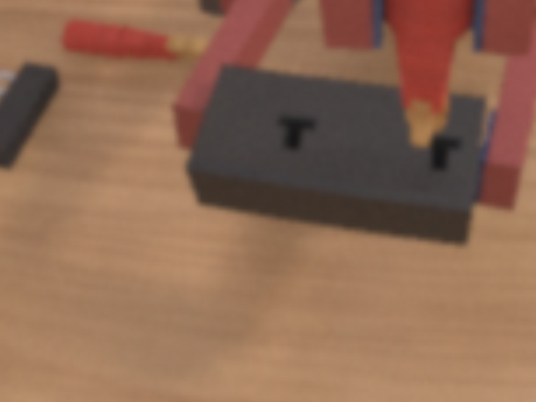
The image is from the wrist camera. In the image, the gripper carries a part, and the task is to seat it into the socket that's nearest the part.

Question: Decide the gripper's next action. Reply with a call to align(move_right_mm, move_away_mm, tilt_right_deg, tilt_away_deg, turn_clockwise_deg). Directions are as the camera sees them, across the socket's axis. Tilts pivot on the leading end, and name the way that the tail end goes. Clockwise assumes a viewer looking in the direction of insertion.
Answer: align(2.9, 1.5, 0, 0, -5)
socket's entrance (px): (438, 152)
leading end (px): (423, 133)
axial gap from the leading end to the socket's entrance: 8.2 mm
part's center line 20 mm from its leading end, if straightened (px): (426, 62)
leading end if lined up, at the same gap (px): (440, 127)
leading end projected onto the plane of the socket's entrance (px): (422, 158)
